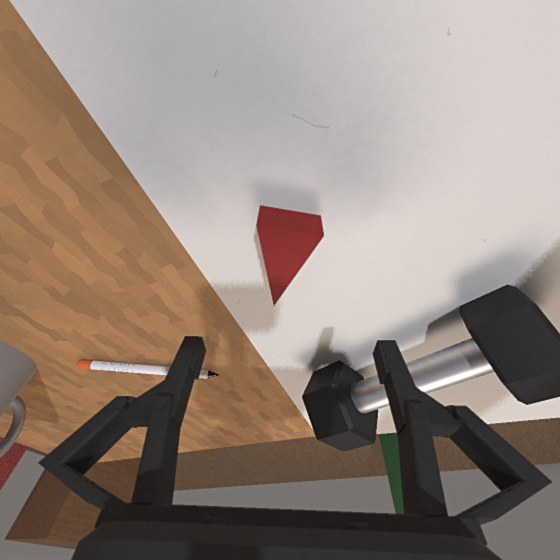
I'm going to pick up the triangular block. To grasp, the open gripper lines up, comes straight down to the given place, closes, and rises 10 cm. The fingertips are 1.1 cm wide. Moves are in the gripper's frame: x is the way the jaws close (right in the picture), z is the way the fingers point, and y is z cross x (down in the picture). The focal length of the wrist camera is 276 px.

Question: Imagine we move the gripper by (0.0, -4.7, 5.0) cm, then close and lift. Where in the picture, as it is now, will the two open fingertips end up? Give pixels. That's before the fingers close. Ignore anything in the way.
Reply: (209, 200) and (371, 201)

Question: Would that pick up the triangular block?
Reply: No.

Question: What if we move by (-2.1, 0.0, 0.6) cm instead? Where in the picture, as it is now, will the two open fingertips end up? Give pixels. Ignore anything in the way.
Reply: (164, 332) and (326, 336)

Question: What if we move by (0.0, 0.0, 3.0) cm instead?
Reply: (217, 297) and (362, 299)
